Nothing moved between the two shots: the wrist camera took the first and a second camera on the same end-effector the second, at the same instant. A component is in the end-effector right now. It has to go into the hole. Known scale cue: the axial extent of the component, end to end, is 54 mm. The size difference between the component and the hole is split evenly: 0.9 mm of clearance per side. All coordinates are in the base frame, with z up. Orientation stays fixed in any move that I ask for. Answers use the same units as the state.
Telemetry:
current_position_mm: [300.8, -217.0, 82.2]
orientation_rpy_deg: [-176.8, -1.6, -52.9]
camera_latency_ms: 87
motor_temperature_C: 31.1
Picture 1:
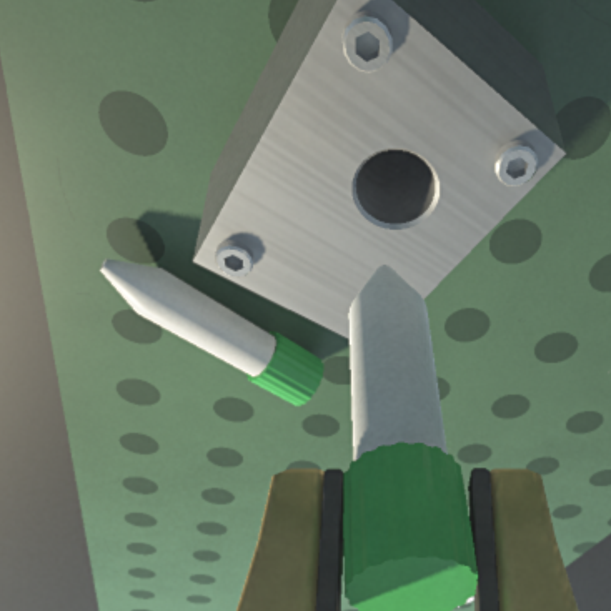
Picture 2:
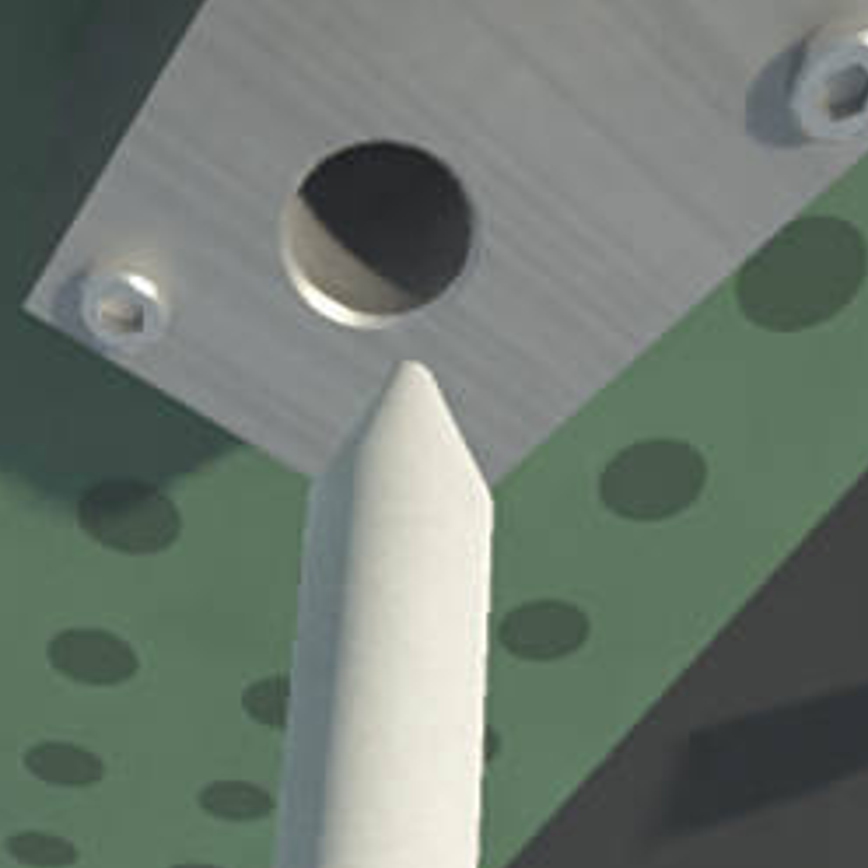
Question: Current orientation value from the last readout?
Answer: [-176.8, -1.6, -52.9]

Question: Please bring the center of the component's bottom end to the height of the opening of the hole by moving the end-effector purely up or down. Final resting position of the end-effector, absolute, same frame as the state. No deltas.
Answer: [300.8, -217.0, 65.9]
